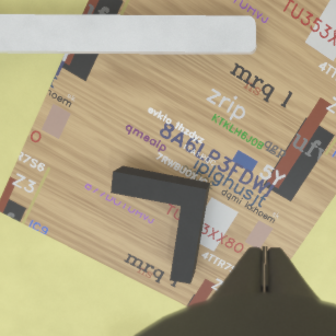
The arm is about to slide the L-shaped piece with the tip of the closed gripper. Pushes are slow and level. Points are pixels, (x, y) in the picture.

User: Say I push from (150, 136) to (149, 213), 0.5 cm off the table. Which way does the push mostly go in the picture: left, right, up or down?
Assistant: down

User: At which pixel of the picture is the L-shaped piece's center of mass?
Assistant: (175, 214)

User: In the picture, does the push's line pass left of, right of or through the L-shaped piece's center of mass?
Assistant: Left of it

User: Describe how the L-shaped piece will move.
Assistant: It slides, and turns counterclockwise by about 30° (seen from above).
